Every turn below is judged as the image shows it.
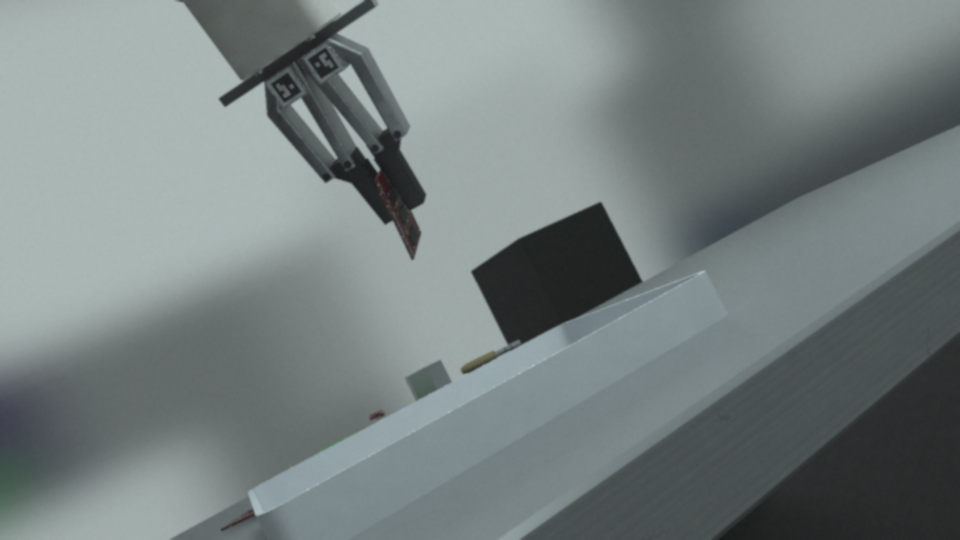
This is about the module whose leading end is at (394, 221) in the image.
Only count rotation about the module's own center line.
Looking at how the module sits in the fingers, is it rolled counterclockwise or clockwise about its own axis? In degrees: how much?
clockwise, 10°
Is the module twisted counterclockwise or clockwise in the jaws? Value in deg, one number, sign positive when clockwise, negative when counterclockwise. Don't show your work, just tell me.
10
